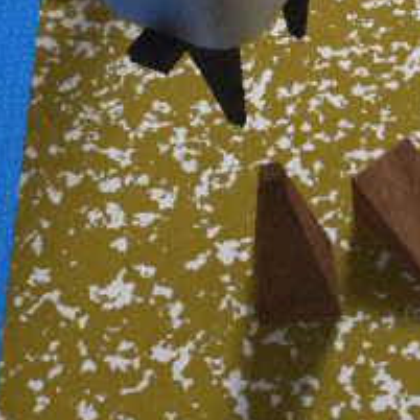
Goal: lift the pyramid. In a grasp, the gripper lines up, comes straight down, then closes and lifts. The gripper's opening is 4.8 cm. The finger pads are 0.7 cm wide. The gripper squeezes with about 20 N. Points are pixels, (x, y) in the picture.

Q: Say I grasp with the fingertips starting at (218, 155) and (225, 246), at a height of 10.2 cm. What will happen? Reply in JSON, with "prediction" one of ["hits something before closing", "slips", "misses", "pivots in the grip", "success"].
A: {"prediction": "misses"}
